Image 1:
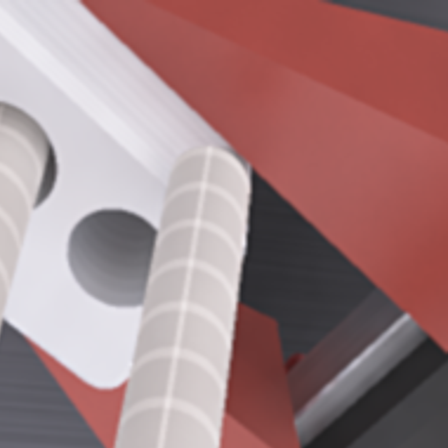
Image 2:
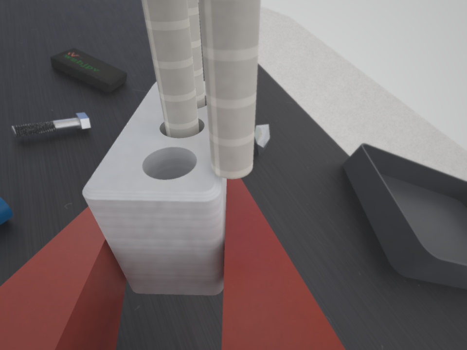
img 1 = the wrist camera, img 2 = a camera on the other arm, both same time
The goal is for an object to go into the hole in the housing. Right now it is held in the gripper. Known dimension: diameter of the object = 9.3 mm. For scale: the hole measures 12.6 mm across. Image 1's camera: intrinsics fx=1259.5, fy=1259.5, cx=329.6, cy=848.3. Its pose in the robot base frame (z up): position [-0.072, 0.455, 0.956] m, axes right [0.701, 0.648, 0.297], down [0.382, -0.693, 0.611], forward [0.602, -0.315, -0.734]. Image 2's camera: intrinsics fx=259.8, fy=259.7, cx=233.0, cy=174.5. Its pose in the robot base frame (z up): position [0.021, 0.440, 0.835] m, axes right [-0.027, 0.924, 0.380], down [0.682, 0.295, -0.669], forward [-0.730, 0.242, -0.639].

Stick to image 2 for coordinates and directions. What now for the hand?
Move the object 14 mm to the left and 4 mm further from the camera. Then guide it straight in.
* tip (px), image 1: (209, 187)
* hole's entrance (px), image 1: (118, 259)
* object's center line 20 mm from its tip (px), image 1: (194, 282)
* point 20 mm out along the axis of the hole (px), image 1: (100, 355)
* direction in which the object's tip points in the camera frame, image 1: [0.02, -0.81, 0.59]
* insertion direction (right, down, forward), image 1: [0.00, -0.81, 0.59]
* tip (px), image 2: (232, 165)
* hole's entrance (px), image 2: (169, 162)
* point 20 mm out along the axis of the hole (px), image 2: (153, 75)
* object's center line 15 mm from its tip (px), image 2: (231, 102)
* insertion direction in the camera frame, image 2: [-0.01, 0.76, 0.65]
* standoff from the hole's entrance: 1 mm
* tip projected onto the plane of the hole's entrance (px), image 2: (232, 168)
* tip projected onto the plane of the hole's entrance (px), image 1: (209, 184)
